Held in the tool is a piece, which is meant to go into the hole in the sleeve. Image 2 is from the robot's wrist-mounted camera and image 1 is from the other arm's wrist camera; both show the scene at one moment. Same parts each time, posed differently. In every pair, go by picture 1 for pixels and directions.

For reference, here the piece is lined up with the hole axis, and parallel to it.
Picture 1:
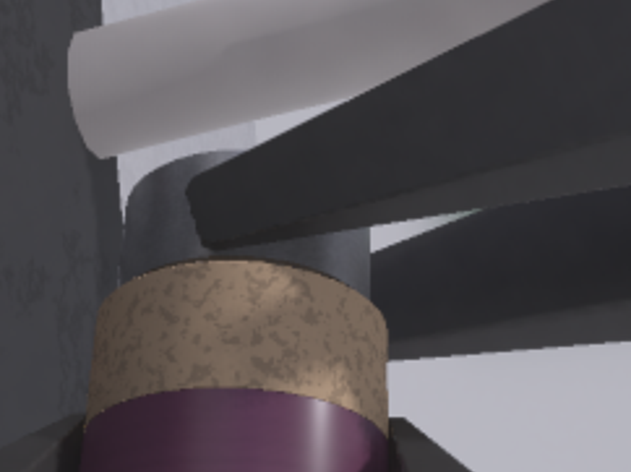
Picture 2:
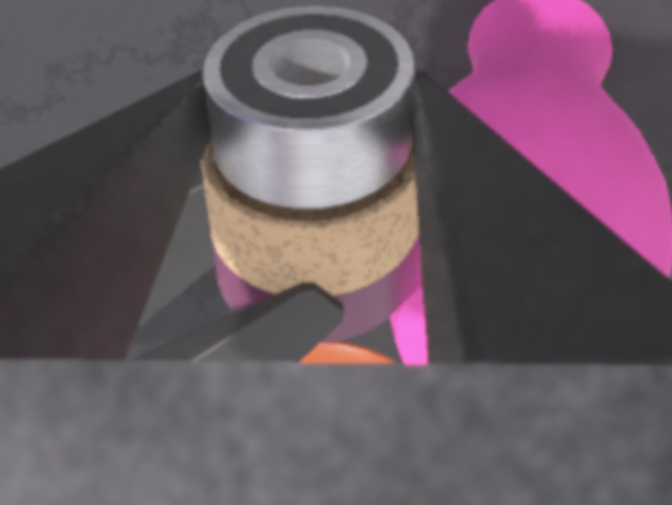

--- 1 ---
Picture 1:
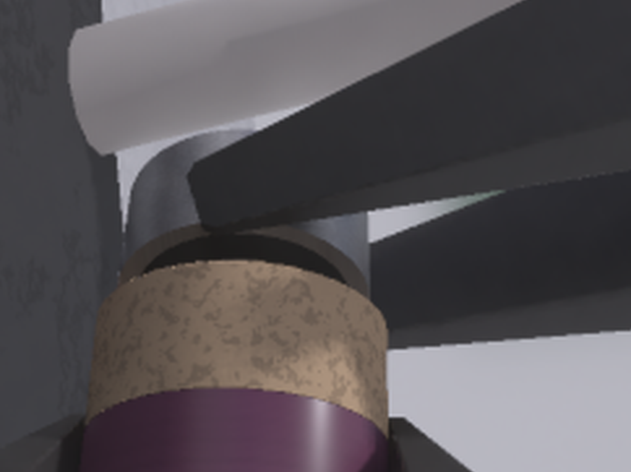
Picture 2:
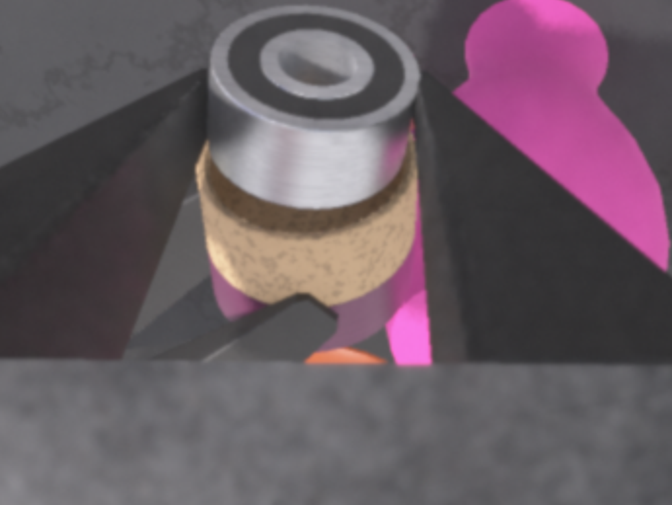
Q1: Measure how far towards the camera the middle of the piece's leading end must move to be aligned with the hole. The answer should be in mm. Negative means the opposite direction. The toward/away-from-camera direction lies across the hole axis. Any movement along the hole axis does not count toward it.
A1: -0.1
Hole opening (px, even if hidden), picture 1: [242, 331]
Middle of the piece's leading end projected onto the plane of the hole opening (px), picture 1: [242, 331]

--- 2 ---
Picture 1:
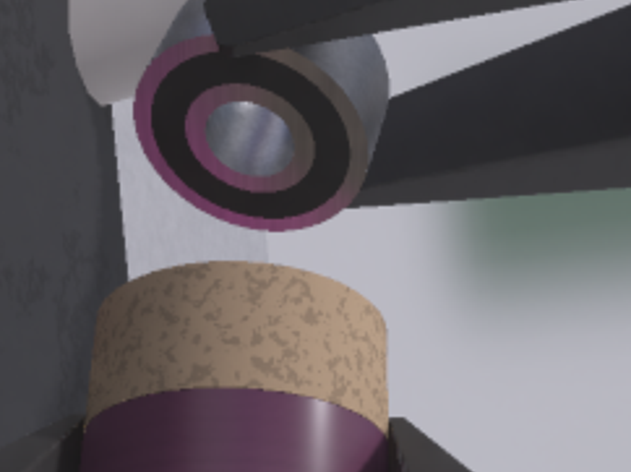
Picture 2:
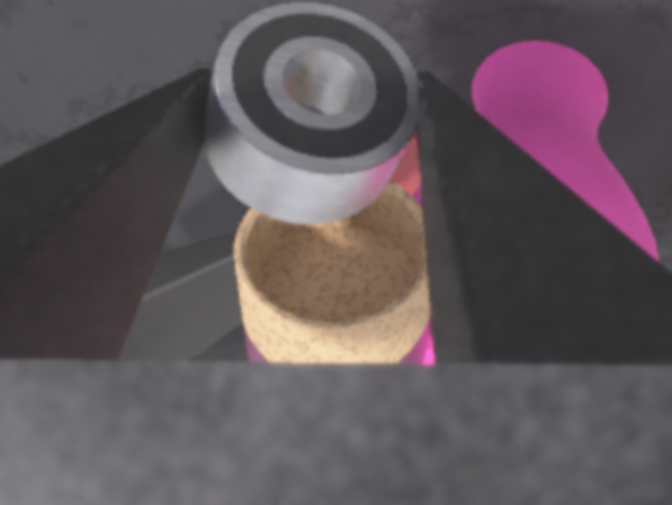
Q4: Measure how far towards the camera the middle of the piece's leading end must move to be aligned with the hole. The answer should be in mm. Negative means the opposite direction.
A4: -6.5
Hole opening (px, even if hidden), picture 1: [242, 331]
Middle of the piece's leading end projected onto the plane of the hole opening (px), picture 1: [240, 313]

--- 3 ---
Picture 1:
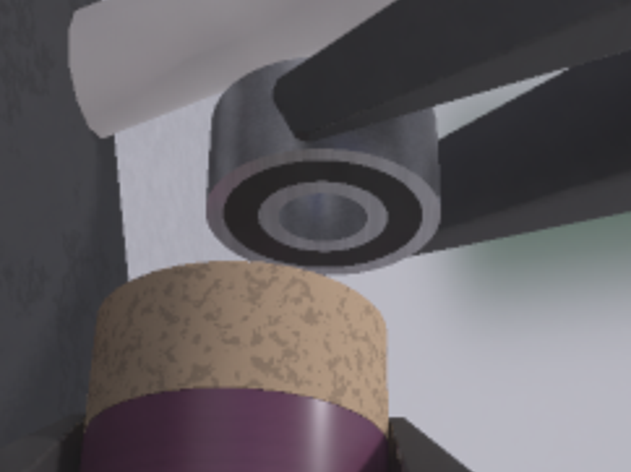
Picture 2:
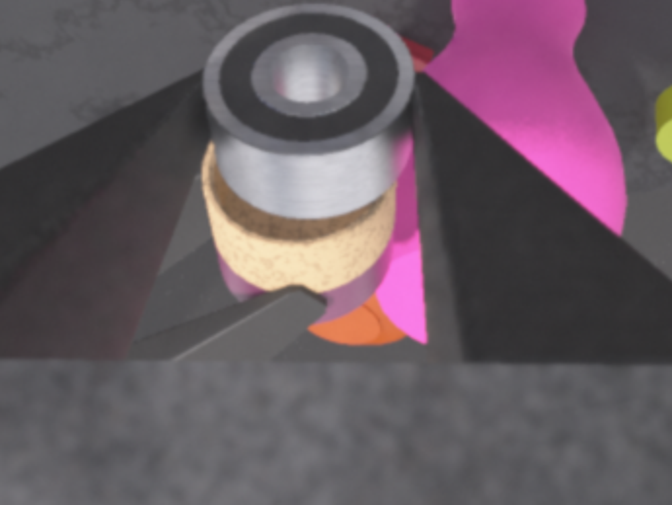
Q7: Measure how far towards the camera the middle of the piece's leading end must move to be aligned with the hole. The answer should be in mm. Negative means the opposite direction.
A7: 4.8
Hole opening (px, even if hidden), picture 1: [242, 331]
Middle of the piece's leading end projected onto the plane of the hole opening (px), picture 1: [321, 346]
